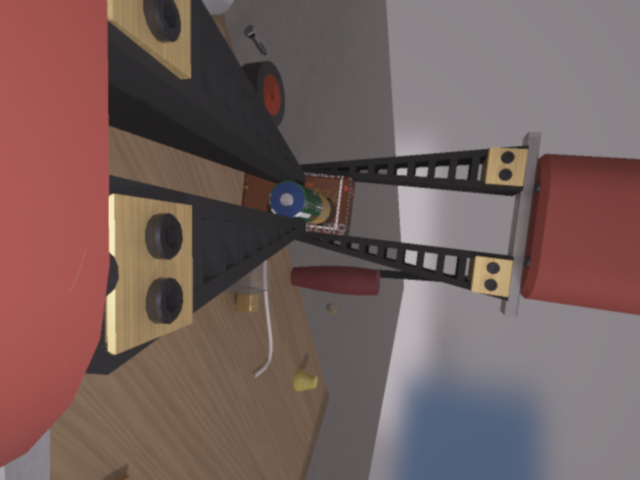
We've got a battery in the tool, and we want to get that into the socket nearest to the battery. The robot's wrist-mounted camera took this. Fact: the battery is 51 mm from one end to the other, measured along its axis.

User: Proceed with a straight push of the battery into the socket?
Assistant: Yes. It's lined up and straight, so push it straight in.
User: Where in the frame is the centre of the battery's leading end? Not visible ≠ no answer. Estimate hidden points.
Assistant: (316, 209)
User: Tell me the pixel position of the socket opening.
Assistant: (321, 211)
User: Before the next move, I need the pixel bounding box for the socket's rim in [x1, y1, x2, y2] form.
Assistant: [307, 196, 336, 225]
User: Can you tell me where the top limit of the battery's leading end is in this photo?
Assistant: (316, 194)
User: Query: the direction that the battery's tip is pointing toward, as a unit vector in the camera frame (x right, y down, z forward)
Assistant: [0.20, -0.01, 0.98]
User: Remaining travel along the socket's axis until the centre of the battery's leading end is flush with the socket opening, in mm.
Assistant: Can't tell exactly when looking along the axis: roughly 0 to 21 mm. A look from the side would settle it.
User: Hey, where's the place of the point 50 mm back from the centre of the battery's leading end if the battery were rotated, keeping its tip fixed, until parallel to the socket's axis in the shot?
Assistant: (287, 199)
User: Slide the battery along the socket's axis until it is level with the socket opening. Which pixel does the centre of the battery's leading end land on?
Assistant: (321, 210)
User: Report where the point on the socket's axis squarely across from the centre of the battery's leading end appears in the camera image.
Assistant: (316, 209)
